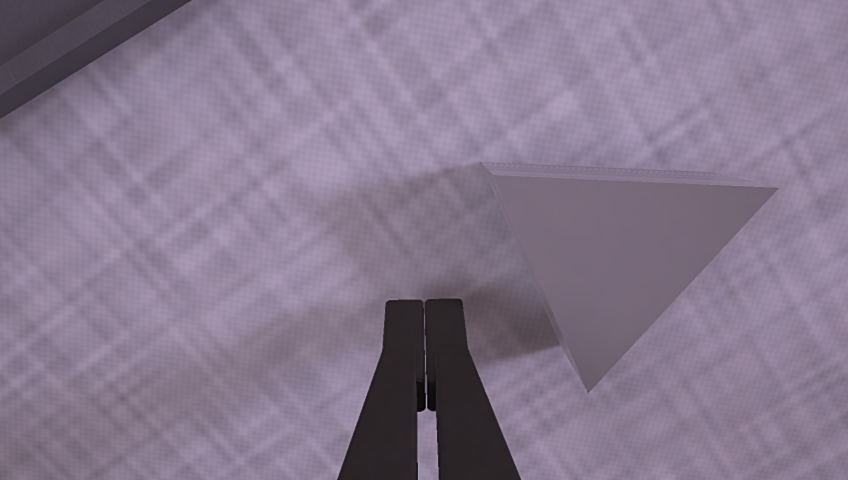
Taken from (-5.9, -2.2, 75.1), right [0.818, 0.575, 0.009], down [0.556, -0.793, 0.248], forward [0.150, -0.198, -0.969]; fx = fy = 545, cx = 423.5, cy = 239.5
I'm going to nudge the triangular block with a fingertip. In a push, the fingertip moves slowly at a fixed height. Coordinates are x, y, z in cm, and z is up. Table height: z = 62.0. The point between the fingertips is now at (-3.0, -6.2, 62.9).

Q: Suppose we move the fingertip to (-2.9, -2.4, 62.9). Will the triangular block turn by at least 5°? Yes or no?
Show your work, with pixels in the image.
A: The push goes from (424, 313) to (523, 189).
In the image, it goes mostly up.
The center of mass is at (600, 242). Projected to the push's height, it's at (596, 239).
The push's line passes left of the center of mass.
Pushing up, left of the center of mass, turns it clockwise.
Answer: Yes

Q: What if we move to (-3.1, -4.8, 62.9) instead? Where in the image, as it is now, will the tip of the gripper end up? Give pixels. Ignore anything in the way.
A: (455, 266)
